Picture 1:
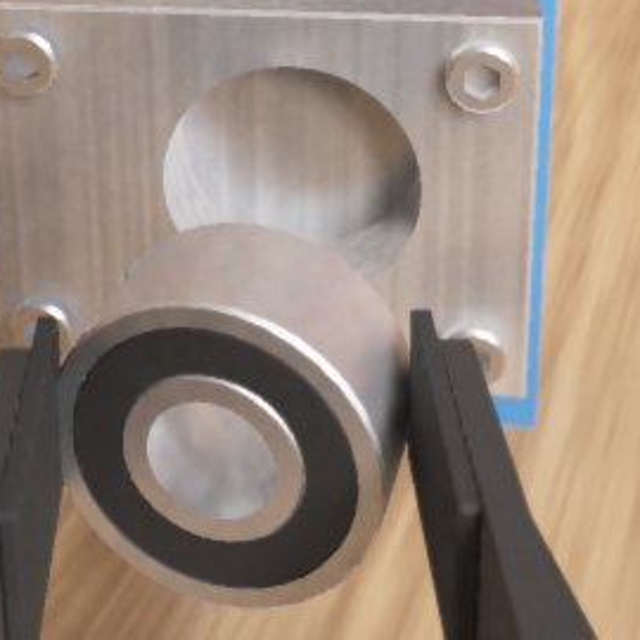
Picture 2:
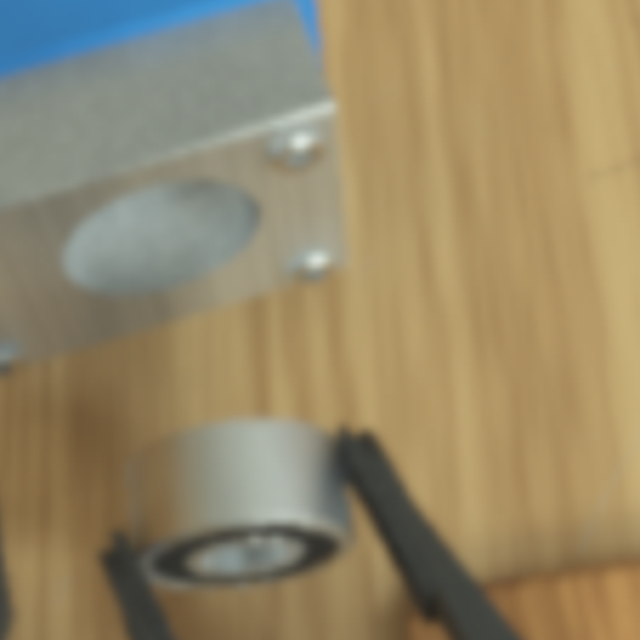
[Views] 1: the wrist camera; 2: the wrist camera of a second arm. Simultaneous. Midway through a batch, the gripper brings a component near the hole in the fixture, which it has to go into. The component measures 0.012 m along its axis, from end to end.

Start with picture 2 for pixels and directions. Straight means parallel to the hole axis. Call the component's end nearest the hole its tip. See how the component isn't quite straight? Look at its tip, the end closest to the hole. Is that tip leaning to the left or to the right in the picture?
Right
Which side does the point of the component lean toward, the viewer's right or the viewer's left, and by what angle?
The viewer's right, 10°
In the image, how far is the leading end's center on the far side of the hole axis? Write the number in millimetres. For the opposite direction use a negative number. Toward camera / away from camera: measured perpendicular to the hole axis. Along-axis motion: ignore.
0
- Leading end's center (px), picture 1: (256, 368)
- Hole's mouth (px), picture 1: (291, 186)
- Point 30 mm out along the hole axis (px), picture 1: (256, 363)
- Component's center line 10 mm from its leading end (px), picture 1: (217, 446)
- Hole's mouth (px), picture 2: (163, 240)
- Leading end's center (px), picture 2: (233, 461)
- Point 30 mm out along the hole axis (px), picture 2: (230, 457)
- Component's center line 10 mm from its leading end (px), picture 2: (243, 543)
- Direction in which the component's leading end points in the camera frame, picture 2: [-0.16, -0.81, 0.57]
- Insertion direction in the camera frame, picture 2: [-0.32, -0.77, 0.55]
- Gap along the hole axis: 31 mm
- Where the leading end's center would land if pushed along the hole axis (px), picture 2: (164, 240)
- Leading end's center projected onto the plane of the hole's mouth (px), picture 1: (292, 187)
